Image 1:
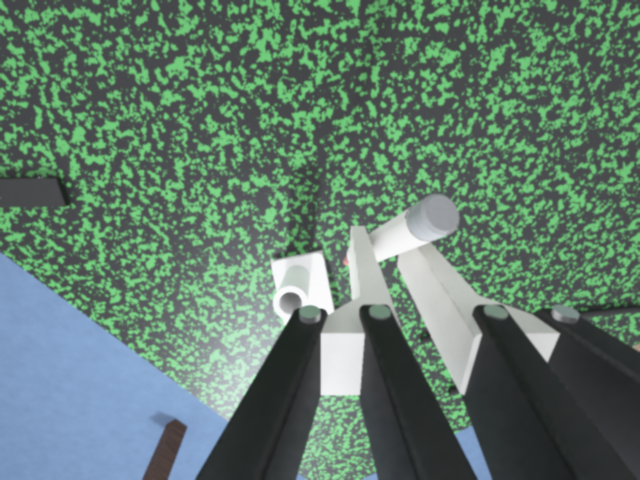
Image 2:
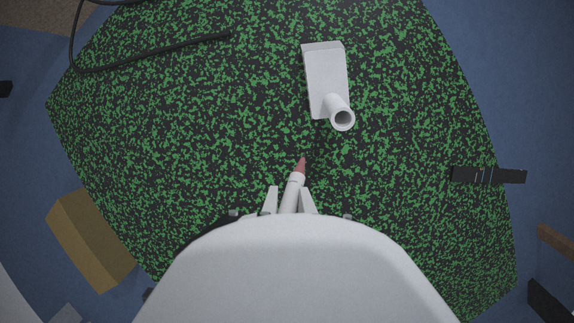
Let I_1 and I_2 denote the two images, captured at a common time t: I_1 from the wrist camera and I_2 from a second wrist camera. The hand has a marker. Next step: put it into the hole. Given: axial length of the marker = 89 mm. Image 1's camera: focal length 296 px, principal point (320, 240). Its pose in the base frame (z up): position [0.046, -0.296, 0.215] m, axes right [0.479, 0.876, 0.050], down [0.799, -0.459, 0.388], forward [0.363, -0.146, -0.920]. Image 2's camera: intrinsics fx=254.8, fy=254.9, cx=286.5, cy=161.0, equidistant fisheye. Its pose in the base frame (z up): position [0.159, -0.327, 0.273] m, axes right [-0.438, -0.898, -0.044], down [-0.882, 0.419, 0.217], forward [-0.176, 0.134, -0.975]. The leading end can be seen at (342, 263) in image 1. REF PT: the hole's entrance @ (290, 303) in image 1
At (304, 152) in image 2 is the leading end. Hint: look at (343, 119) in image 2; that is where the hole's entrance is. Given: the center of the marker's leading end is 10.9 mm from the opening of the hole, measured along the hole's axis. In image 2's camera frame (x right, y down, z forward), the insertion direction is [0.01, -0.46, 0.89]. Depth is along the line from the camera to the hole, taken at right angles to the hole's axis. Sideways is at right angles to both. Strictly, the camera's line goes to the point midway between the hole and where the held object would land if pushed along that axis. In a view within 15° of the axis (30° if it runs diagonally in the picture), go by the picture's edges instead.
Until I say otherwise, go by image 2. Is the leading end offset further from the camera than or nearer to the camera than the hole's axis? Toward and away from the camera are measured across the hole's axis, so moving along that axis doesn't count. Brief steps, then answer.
Image 2: leading end at (304, 152), hole at (343, 119)
Image 1: leading end at (342, 263), hole at (290, 303)
Let g be the gap along the axis, d the offset away from image 2's camera, and s the offset to the right in image 2
s ≈ -38.8 mm
In image 2 it looks 6.2 mm out along the axis: 0.36 g + 0.9 d + 0.24 s = 6.2
In image 1 it looks -28.0 mm out along the axis: 0.36 g - 0.72 d + 0.59 s = -28.0
Solving: g = 11.3 mm, d = 12.7 mm
So: Further
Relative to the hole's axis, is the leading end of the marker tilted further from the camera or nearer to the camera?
Nearer
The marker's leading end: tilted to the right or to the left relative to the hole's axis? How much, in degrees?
21 degrees right
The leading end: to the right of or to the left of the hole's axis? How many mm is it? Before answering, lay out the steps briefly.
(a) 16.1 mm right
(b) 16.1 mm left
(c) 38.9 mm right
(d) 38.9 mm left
Leading end at (304, 152), hole at (343, 119)
Gap along the axis ≈ 10.9 mm
Pushed straight in, it lands at (304, 147)
Its miss has a component of 46.3 px to the left
Scale that way ≈ 1.19 px/mm
Offset = 46.3 / 1.19 = 38.9 mm
So: d
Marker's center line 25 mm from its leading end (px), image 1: (358, 255)
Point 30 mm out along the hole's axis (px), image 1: (284, 324)
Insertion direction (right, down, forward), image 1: [0.00, -0.15, 0.99]
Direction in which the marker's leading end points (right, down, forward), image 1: [-0.23, 0.23, 0.95]
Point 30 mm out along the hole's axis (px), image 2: (351, 132)
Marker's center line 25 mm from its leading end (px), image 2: (297, 176)
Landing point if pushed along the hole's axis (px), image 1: (341, 259)
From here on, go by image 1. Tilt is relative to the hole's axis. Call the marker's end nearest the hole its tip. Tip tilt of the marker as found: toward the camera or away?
As found, the tip is tilted 23° away from the camera.
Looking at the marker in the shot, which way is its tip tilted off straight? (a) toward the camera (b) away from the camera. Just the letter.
b
